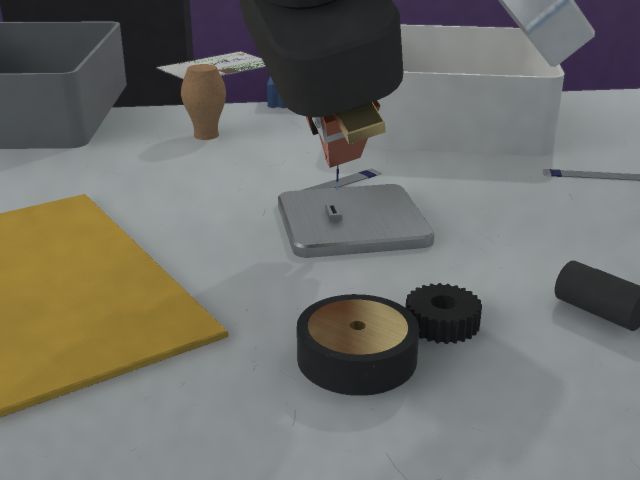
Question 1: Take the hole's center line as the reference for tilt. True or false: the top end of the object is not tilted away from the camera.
False
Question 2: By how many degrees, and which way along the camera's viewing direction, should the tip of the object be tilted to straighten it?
21° away from the camera
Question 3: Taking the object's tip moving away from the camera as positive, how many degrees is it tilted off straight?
-21°
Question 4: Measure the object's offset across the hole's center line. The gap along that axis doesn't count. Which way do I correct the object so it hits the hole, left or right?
left
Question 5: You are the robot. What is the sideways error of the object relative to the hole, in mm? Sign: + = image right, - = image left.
+2 mm
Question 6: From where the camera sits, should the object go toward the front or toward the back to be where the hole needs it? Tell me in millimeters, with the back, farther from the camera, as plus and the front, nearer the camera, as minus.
+13 mm
